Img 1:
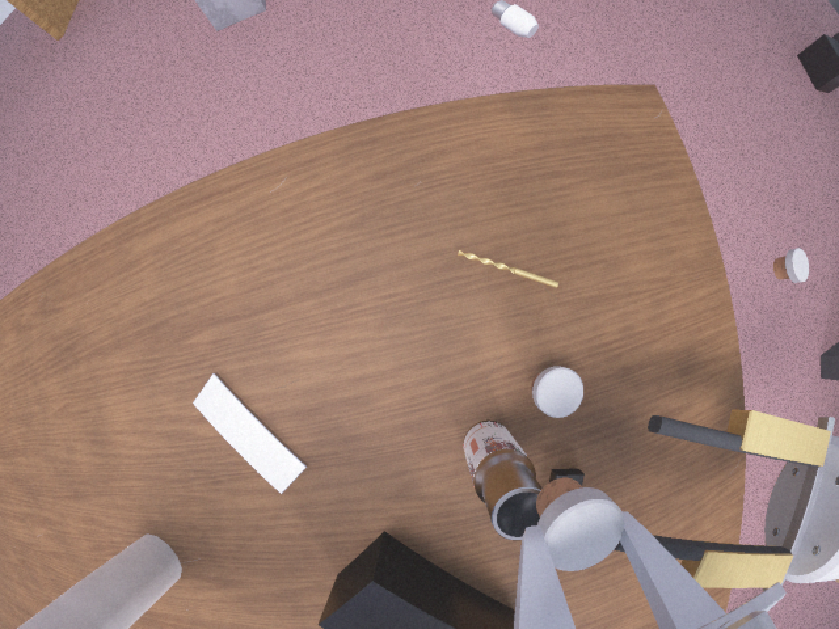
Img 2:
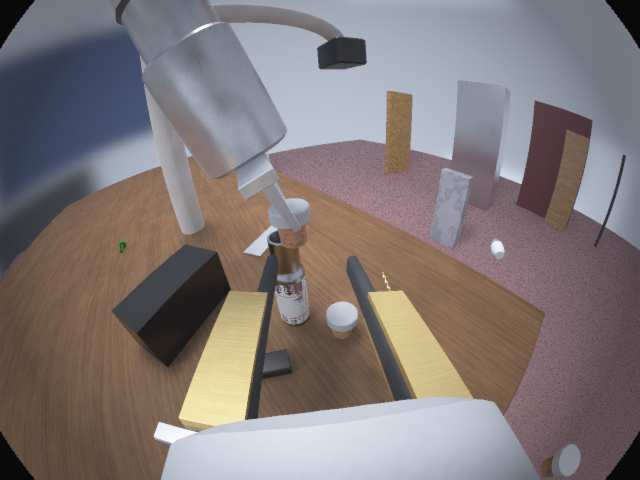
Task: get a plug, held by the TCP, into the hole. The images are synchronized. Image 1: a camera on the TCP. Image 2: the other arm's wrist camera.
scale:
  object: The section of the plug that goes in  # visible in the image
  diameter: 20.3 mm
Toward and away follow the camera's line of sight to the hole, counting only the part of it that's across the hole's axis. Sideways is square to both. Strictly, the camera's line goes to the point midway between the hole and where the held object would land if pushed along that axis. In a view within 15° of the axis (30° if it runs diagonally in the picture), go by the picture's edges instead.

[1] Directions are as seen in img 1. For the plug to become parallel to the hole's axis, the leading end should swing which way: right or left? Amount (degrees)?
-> Left, 1°
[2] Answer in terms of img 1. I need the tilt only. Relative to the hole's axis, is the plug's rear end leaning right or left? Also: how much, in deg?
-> Left, 1°
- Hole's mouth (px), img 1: (522, 515)
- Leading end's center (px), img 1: (559, 499)
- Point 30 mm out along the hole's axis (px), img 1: (543, 557)
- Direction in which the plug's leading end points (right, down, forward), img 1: [0.04, 0.00, 1.00]
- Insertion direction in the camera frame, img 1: [0.03, 0.04, 1.00]
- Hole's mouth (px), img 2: (281, 236)
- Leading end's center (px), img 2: (294, 241)
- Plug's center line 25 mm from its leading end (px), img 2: (288, 210)
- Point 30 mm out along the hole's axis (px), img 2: (276, 200)
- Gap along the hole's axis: 2 mm
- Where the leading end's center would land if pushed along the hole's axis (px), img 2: (294, 243)
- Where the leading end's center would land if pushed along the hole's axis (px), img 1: (558, 497)
